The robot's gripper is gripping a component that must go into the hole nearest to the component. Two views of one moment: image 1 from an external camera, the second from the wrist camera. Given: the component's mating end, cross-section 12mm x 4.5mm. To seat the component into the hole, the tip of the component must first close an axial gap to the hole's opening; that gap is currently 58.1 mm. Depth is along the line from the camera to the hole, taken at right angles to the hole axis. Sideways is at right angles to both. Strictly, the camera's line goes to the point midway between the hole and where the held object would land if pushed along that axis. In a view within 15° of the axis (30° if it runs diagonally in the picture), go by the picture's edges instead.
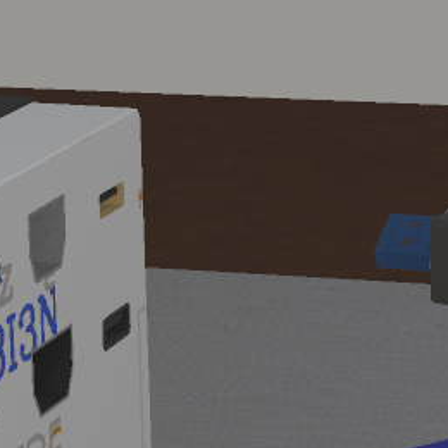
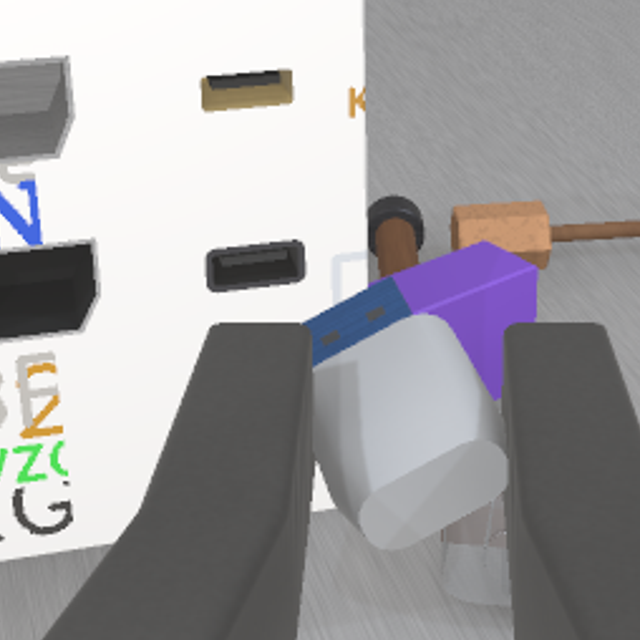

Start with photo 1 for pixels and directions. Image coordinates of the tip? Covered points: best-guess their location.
(383, 240)

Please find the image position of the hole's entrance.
(111, 200)

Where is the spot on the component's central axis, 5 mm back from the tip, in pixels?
(407, 241)

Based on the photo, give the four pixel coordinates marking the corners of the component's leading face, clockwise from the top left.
(390, 212), (393, 230), (376, 268), (373, 250)

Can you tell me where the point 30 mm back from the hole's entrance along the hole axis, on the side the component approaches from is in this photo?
(248, 209)

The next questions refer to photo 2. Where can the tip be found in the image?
(349, 316)

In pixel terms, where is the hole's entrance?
(247, 90)

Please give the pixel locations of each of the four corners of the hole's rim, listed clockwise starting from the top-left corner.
(200, 76), (292, 68), (293, 103), (202, 112)

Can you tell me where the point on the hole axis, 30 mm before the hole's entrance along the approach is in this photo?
(288, 175)

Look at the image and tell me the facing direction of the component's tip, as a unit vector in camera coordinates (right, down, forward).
[-0.26, -0.41, 0.88]

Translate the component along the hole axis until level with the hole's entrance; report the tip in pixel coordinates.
(256, 121)

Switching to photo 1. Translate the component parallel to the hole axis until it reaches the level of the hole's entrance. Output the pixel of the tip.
(114, 221)

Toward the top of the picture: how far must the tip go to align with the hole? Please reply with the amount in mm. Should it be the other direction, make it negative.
4.2

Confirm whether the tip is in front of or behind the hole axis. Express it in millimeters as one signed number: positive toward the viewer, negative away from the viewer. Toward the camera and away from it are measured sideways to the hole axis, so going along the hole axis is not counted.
-2.3

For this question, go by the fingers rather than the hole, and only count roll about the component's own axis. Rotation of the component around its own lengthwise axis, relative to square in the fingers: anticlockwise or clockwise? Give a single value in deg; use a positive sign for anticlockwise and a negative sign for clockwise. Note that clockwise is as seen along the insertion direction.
24

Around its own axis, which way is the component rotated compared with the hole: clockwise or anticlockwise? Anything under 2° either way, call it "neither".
anticlockwise
